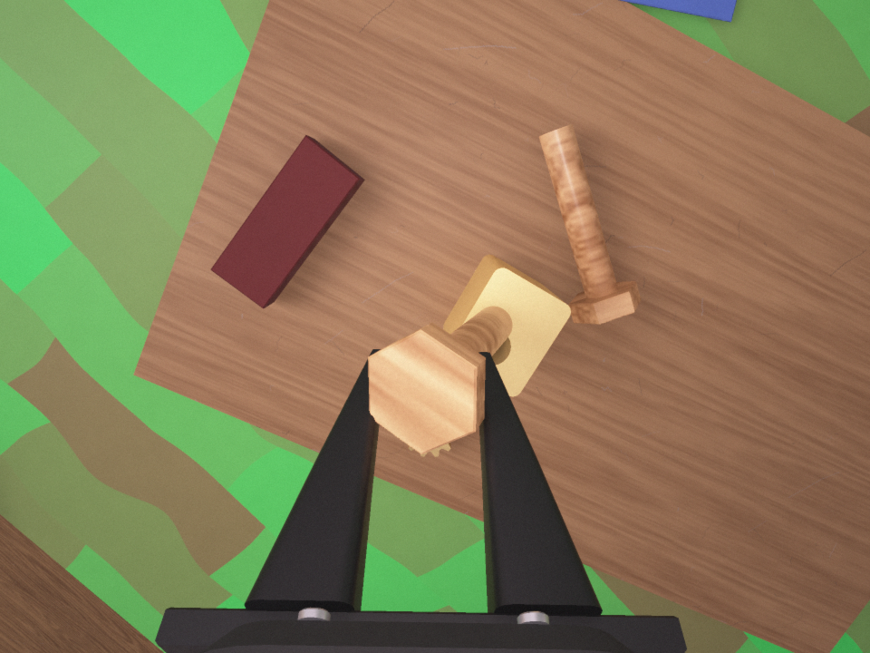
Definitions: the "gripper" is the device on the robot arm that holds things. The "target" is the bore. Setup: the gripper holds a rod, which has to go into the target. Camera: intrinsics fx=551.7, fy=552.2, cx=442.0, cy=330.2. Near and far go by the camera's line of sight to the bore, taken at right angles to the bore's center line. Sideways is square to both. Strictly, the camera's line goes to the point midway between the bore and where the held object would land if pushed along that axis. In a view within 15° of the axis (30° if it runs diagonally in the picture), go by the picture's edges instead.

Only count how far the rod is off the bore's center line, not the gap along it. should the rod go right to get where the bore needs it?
no

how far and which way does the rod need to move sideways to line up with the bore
3.6 mm left

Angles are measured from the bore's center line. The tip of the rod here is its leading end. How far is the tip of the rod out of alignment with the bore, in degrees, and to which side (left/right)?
16 degrees, right

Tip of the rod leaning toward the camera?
No

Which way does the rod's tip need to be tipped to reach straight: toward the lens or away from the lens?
Toward the lens, by 8°.

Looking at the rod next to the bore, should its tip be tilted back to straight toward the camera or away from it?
Its tip should be tilted back toward the camera.

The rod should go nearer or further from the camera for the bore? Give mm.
Further, 8.3 mm.

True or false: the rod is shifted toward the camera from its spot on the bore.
True

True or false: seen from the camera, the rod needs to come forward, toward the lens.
False
